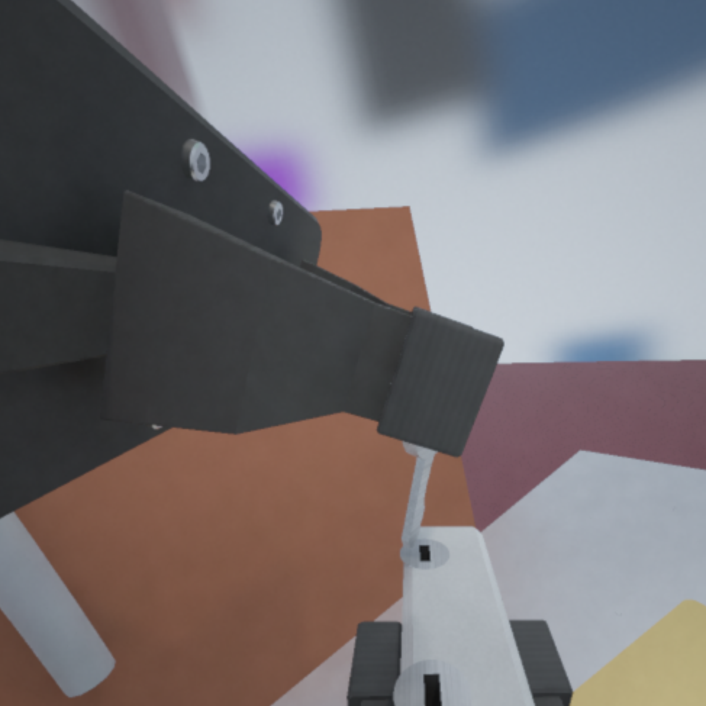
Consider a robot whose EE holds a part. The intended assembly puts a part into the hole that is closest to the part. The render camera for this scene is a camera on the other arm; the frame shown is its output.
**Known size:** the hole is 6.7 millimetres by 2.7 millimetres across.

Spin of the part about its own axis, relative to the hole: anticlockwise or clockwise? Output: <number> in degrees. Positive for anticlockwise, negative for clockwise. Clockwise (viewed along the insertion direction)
-27
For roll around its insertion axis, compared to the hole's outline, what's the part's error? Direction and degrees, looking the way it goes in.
Clockwise 27°
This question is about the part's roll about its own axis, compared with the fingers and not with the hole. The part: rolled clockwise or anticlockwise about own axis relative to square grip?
Clockwise
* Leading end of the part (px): (408, 545)
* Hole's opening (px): (424, 553)
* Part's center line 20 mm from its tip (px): (423, 470)
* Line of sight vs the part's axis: 57°
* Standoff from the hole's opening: 2 mm
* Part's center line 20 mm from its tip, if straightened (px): (409, 469)
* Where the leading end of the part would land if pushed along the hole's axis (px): (408, 551)
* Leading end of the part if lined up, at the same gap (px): (425, 547)
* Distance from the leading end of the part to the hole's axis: 4 mm
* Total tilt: 9°
